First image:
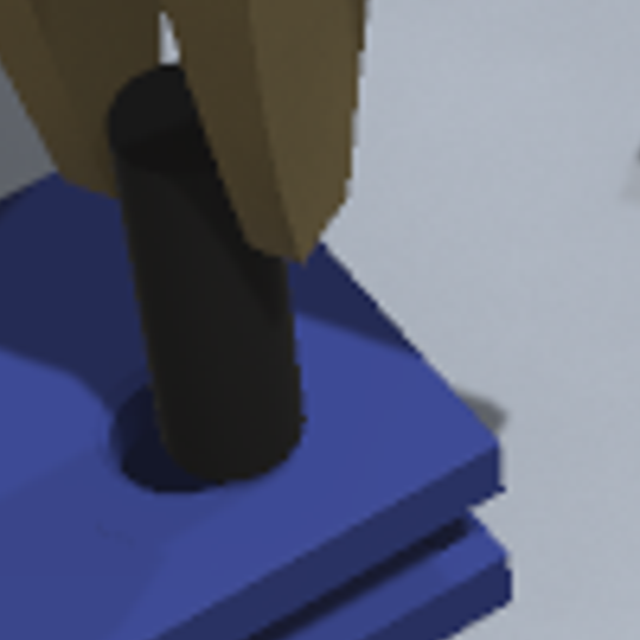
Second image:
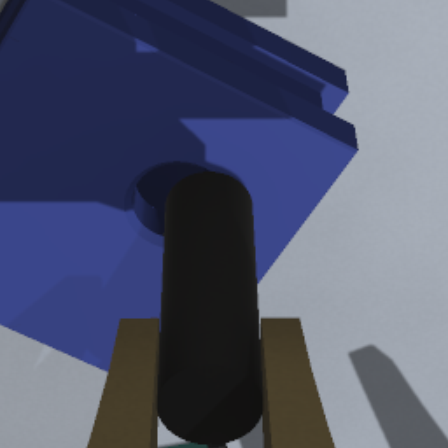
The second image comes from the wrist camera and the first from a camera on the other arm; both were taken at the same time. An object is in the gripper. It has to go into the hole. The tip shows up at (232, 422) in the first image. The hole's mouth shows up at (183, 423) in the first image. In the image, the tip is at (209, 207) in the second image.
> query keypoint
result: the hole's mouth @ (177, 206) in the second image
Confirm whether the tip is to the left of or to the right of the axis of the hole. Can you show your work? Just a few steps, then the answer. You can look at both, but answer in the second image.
Tip at (209, 207), hole at (177, 206)
Gap along the axis ≈ 1.4 mm
Pushed straight in, it lands at (209, 201)
Its miss has a component of 31.3 px to the right
Scale that way ≈ 7.32 px/mm
Offset = 31.3 / 7.32 = 4.3 mm
=> right
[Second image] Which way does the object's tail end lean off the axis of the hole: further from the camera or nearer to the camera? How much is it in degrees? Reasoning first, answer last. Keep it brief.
Tip at (209, 207)
30 mm back along its center line: (210, 368)
If it were straight, that would be at (206, 367)
The difference has a component of 1.8 px further from the camera
At about 6.71 px/mm, that's 1.8 / 6.71 = 0.3 mm
Its tail end leans asin(0.3 / 30) = 1° that way, so its tip points nearer to the camera
=> 1° further
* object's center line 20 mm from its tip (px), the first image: (207, 257)
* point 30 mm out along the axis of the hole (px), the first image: (138, 167)
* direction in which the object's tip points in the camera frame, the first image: [0.07, 0.74, 0.66]
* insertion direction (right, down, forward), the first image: [0.08, 0.75, 0.65]
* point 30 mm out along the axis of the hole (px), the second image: (169, 363)
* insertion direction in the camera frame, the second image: [0.01, -0.42, 0.91]
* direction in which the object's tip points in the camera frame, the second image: [0.00, -0.43, 0.90]
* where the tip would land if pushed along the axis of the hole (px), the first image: (234, 433)
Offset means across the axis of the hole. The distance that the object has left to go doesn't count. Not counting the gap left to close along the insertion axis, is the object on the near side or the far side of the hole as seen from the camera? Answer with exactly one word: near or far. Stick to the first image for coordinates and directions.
near
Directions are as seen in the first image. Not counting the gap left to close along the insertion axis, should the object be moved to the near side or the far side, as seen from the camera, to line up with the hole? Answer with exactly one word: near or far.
far
